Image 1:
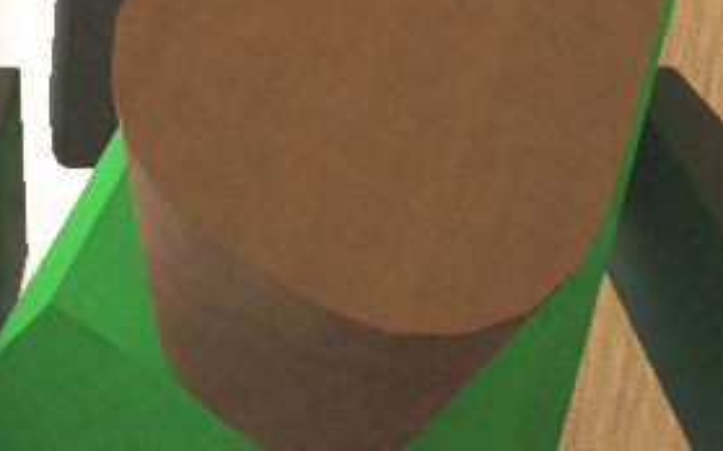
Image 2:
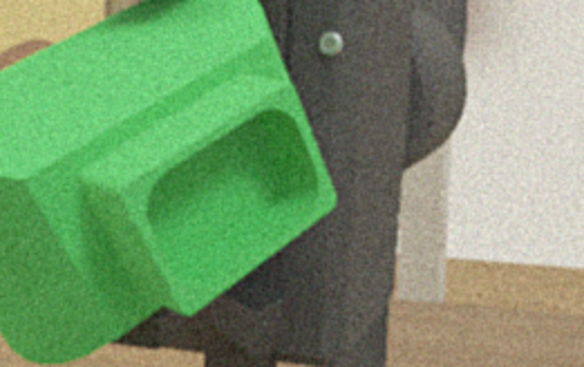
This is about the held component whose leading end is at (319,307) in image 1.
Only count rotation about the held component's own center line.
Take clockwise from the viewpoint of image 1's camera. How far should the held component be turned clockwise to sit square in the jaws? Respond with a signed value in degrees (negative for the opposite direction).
-28.4
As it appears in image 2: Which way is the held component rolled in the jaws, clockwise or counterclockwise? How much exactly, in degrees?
Counterclockwise, 28.4°
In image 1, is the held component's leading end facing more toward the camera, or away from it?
Away
